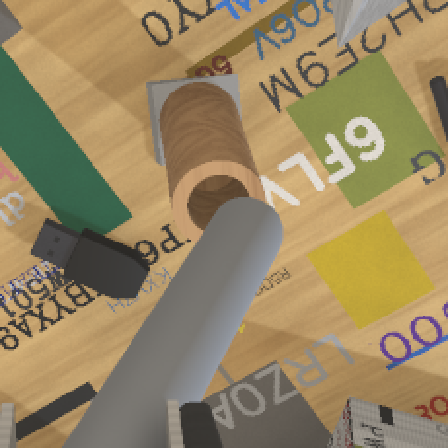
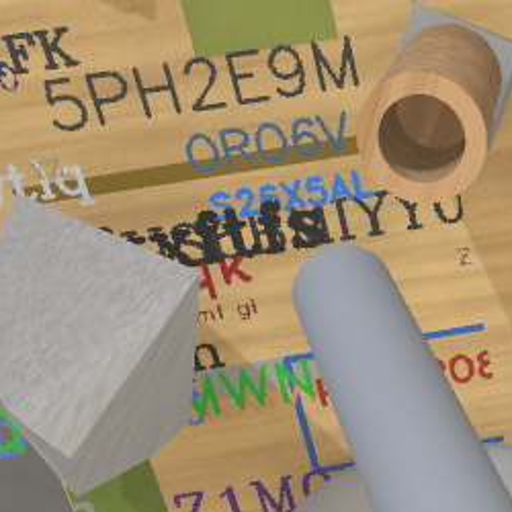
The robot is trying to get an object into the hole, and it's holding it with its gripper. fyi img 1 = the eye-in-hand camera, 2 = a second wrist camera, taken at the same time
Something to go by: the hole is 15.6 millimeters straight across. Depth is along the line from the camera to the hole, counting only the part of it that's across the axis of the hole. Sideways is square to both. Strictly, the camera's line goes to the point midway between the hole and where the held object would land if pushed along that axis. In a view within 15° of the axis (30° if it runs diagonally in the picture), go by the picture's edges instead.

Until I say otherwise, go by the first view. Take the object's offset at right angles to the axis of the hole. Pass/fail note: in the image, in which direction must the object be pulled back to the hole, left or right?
Left

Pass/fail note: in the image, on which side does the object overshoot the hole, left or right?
Right

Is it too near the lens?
Yes

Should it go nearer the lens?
No

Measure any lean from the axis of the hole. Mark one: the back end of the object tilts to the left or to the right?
left

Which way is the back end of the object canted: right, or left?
It's canted left.
